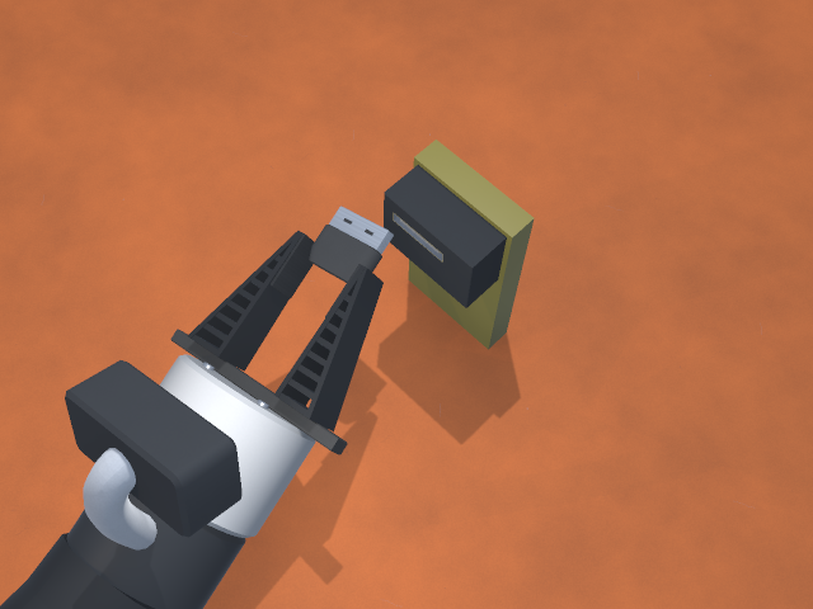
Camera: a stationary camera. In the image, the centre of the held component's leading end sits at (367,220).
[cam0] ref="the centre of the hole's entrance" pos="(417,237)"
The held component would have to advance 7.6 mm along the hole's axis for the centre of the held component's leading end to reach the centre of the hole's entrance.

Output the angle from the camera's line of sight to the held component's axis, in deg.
82

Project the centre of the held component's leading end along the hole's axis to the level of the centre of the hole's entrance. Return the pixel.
(379,209)

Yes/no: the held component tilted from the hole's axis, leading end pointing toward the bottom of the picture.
no

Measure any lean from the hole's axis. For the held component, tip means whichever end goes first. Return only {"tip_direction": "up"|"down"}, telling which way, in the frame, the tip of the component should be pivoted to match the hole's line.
{"tip_direction": "down"}

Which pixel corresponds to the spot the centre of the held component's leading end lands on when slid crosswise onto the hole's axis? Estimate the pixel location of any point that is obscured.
(405,248)

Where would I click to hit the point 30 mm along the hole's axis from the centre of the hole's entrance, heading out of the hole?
(366,280)

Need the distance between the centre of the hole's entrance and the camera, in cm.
43.2 cm

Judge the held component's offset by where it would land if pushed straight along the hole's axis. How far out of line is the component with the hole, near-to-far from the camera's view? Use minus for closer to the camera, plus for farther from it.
+13.1 mm

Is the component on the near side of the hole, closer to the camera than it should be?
No

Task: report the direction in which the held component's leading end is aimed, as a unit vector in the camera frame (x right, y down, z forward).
[0.53, -0.84, 0.09]

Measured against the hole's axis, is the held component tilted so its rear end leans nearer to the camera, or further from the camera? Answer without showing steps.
further

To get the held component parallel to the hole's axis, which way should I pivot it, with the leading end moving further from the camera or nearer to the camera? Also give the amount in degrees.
13° further

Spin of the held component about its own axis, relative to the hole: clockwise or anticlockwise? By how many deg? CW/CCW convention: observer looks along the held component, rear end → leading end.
16° anticlockwise

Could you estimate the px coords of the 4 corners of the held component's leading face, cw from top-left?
(340,205), (388,230), (394,235), (346,210)

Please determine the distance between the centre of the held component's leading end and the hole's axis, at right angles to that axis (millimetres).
23.4
